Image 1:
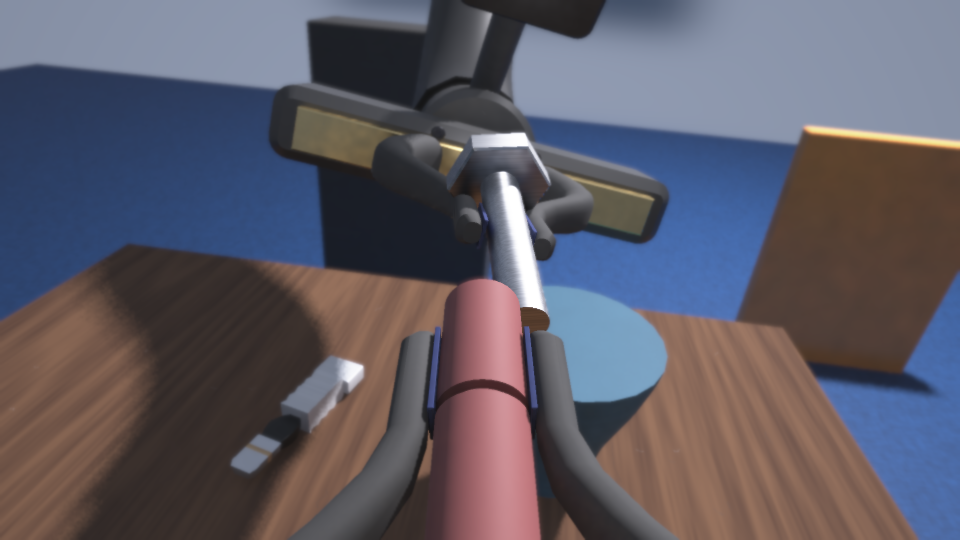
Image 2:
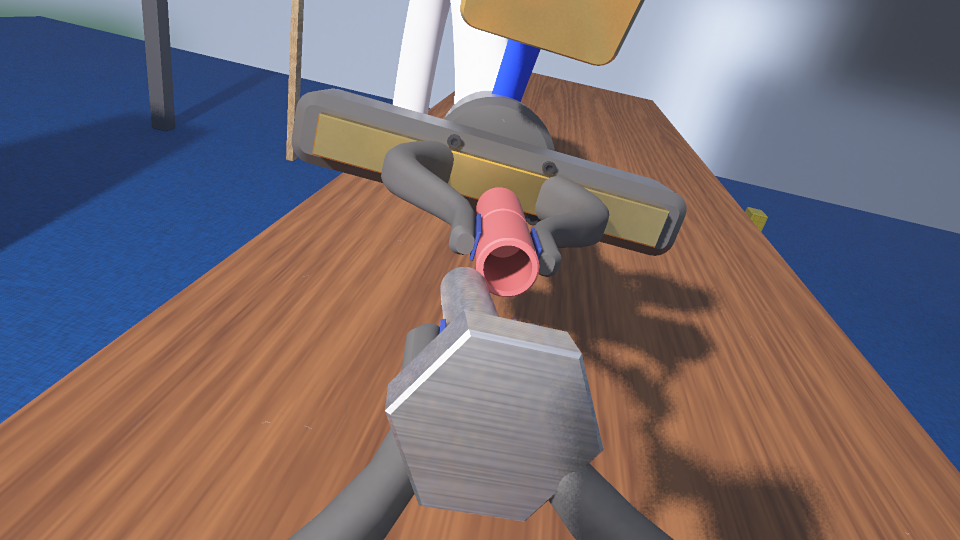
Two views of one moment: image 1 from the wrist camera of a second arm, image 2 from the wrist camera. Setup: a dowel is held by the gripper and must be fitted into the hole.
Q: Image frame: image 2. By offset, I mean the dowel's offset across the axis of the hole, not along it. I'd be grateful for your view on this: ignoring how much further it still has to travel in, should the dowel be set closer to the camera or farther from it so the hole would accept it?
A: closer
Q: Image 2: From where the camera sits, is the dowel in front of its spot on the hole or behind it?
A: behind
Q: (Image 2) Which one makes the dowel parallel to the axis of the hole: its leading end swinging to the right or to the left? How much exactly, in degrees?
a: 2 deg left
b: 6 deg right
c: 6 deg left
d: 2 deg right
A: b
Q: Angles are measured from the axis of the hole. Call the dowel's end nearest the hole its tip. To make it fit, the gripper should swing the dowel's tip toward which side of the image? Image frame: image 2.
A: Right
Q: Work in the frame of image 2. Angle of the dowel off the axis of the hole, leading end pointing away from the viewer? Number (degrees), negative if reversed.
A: 4
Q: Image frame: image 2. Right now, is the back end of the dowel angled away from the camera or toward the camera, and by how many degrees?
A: Toward the camera, 4 degrees
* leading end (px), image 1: (524, 324)
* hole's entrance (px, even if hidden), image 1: (482, 307)
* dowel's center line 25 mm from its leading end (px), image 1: (508, 236)
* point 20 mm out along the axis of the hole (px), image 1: (482, 242)
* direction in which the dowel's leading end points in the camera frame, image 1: [0.08, 0.66, -0.75]
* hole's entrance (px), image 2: (507, 268)
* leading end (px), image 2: (463, 289)
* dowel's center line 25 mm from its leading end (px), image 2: (476, 339)
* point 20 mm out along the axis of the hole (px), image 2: (514, 311)
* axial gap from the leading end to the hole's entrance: 2.0 mm
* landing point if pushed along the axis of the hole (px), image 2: (463, 285)
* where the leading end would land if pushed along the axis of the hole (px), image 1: (525, 332)
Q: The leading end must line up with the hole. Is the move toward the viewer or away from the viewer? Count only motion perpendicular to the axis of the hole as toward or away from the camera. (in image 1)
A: toward
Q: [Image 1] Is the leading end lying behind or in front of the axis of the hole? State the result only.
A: behind
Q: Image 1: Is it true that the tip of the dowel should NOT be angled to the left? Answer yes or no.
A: no
